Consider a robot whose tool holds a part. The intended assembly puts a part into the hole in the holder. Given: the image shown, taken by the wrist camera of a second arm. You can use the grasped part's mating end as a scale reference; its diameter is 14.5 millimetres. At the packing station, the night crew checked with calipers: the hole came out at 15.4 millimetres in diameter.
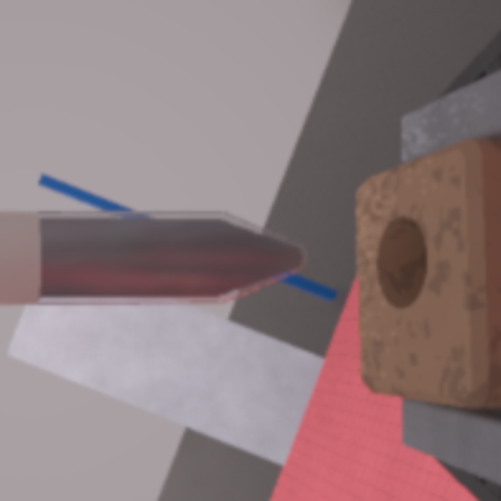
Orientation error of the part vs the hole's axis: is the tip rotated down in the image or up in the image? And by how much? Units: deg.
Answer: Up, 0.5 degrees
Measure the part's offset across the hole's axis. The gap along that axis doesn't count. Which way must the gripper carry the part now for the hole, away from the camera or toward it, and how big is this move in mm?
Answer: Away from the camera, 4.4 mm.
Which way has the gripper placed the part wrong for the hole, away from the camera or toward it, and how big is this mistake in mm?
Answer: Toward the camera, 4.4 mm.
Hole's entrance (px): (400, 262)
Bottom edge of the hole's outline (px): (399, 308)
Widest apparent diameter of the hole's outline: 93 px
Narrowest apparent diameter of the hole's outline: 51 px
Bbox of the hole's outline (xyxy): [376, 215, 427, 308]
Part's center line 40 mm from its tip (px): (50, 258)
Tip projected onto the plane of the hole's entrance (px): (415, 258)
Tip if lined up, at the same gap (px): (291, 261)
